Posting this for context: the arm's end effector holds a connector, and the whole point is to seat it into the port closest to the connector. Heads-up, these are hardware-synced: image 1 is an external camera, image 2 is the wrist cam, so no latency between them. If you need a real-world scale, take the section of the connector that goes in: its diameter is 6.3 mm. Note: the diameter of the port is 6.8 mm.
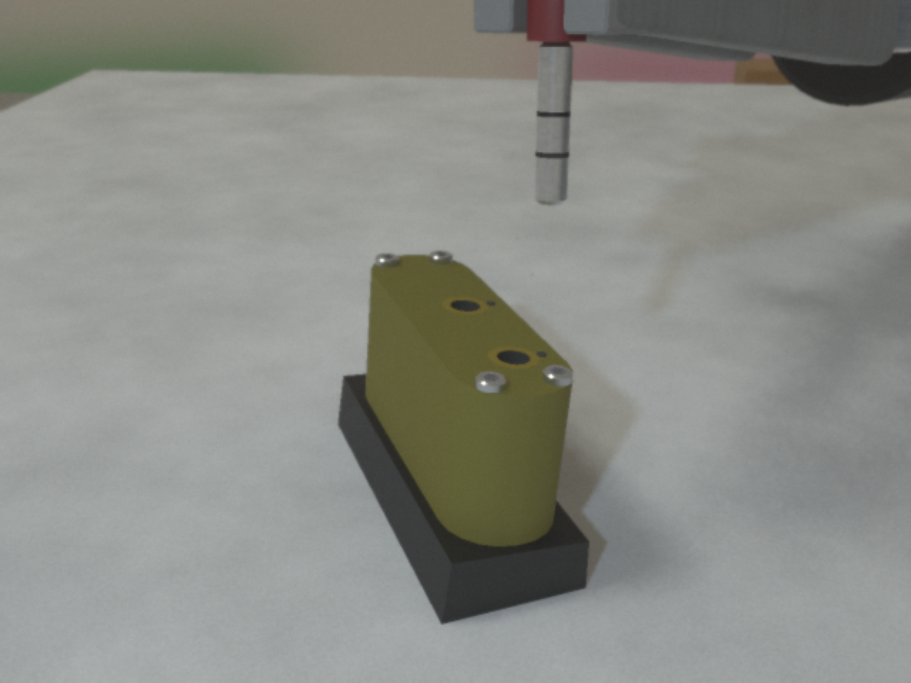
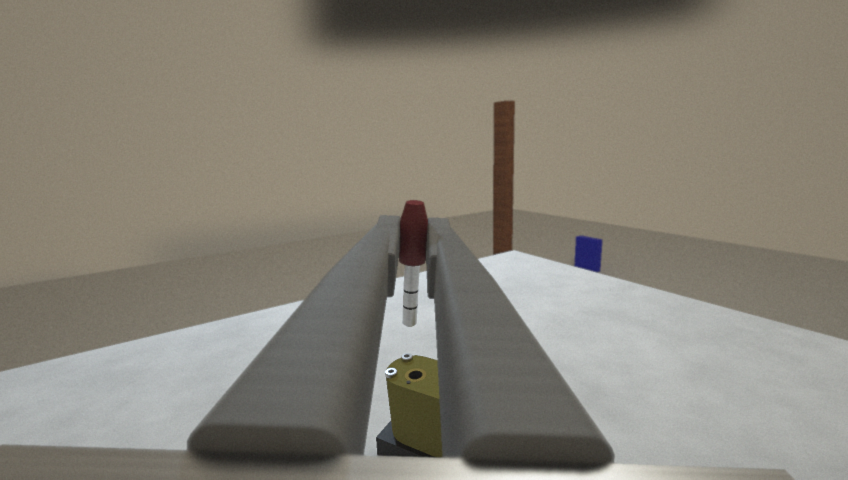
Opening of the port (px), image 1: (513, 357)
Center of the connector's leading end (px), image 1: (550, 203)
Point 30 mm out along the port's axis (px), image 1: (529, 213)
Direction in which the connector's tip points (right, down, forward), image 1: [-0.01, 0.95, 0.30]
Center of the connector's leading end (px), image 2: (409, 324)
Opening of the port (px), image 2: (415, 375)
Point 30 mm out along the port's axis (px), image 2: (410, 318)
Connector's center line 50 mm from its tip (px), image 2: (414, 214)
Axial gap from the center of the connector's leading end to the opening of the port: 31 mm
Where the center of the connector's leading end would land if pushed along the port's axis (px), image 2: (415, 384)
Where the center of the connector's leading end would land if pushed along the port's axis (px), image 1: (533, 348)
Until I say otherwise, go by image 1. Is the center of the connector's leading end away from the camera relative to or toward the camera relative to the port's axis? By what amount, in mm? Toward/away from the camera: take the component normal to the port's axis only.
Away, 6 mm
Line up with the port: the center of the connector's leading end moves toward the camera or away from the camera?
Toward
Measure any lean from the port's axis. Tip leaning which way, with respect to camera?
Toward the camera.
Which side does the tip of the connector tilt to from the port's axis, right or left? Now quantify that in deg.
Right, 5°
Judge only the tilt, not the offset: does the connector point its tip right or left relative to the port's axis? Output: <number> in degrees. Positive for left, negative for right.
-5
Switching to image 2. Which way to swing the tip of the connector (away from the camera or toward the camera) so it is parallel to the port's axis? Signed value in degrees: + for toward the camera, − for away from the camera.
3
